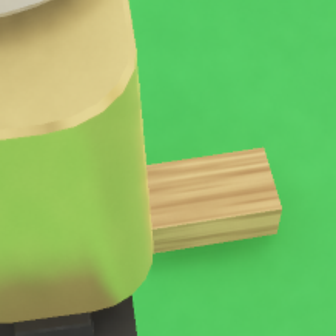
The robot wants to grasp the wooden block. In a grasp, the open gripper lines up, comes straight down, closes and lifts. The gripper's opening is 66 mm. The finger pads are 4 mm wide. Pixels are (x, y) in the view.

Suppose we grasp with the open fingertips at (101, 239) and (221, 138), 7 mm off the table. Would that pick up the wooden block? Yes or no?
No
